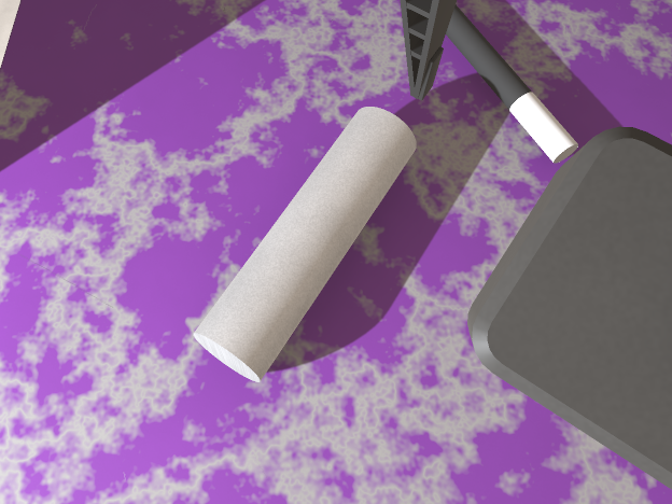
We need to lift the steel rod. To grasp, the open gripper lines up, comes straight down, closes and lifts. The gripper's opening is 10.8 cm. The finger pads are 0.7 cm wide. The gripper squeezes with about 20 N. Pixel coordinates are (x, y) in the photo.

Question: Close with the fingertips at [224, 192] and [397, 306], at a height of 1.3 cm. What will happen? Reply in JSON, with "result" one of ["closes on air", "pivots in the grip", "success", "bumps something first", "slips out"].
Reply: {"result": "success"}
